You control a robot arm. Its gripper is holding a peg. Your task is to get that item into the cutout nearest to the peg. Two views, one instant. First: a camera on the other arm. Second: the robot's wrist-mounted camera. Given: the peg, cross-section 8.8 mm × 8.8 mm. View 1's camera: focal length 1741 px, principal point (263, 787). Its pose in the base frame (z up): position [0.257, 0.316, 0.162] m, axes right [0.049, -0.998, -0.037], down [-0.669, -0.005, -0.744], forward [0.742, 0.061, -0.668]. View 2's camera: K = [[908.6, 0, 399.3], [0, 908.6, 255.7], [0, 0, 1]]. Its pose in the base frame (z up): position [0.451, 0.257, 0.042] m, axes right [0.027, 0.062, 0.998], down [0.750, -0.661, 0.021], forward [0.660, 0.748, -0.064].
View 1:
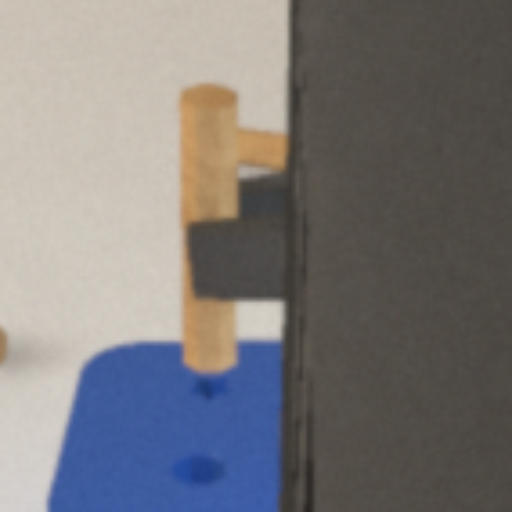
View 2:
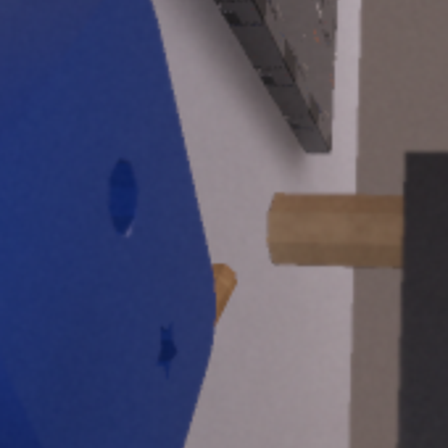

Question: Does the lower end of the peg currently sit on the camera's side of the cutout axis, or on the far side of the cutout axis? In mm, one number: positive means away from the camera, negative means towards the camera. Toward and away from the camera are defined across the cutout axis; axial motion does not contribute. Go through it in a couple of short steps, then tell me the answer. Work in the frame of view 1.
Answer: View 1: tip at (209, 358), cutout at (199, 468)
View 2: tip at (276, 229), cutout at (123, 197)
Let g be the gap along the axis, d the offset away from view 1's camera, and s the offset to the right in view 1
s ≈ 3.1 mm
In view 1 it looks 18.0 mm out along the axis: 0.85 g + 0.52 d = 18.0
In view 2 it looks 3.7 mm across the axis (down is positive): 0.72 d + 0.7 s = 3.7
Solving: g = 19.9 mm, d = 2.1 mm
Answer: 2.1
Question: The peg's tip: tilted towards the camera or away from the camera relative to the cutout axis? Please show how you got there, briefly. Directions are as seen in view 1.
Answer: Tip at (209, 358)
30 mm back along its center line: (209, 189)
If it were straight, that would be at (198, 185)
The difference has a component of 4.1 px towards the camera
At about 2.63 px/mm, that's 4.1 / 2.63 = 1.6 mm
Its back end leans asin(1.6 / 30) = 3° that way, so its tip points away from the camera
Answer: Away
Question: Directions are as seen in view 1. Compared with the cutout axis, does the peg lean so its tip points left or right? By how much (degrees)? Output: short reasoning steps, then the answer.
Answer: Tip at (209, 358)
30 mm back along its center line: (209, 189)
If it were straight, that would be at (198, 185)
The difference has a component of 10.1 px right
At about 6.35 px/mm, that's 10.1 / 6.35 = 1.6 mm
Its back end leans asin(1.6 / 30) = 3° that way, so its tip points left
Answer: Left, 3°
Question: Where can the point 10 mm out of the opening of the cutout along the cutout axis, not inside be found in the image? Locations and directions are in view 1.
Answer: (195, 418)
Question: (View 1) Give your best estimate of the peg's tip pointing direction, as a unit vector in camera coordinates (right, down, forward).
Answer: [-0.02, 0.71, 0.70]
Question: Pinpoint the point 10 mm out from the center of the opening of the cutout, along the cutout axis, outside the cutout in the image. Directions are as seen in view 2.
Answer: (201, 198)
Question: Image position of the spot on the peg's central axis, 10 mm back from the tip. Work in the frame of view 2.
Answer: (355, 231)
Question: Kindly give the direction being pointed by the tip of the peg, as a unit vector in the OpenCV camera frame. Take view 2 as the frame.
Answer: [-0.99, -0.03, 0.14]
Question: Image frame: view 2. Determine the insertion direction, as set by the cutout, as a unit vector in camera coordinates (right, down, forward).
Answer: [-1.00, -0.02, 0.06]
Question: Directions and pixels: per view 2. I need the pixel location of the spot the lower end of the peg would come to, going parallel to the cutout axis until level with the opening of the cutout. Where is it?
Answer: (121, 226)
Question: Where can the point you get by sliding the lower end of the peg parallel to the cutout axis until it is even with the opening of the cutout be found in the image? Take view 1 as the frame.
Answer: (216, 461)
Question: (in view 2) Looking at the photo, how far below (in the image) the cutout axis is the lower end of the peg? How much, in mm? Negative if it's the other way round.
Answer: 3.7
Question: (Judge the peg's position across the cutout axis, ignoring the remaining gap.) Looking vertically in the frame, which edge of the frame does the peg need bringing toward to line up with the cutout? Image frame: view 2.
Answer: The top edge
